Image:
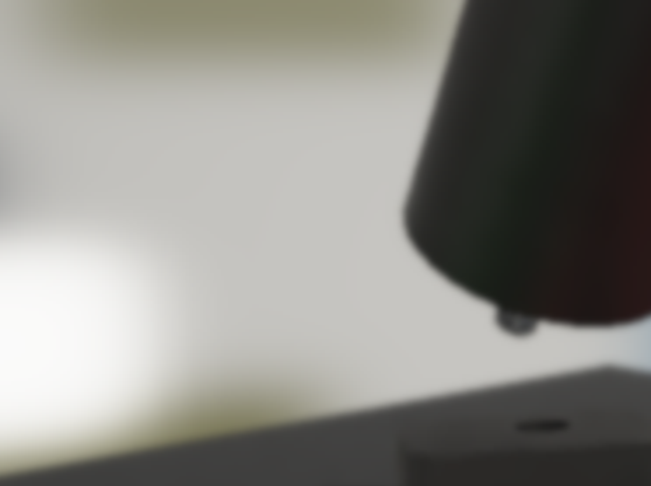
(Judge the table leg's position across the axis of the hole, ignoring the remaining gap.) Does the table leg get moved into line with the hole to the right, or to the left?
right
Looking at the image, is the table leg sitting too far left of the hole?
Yes
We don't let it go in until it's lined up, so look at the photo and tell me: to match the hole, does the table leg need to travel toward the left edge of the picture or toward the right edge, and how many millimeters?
Toward the right edge, 3.2 mm
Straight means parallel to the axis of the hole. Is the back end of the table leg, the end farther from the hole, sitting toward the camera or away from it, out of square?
Toward the camera
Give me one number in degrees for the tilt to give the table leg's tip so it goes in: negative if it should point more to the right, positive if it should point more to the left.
-16°
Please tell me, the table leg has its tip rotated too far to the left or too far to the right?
Too far to the left.
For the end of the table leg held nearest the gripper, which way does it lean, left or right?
right
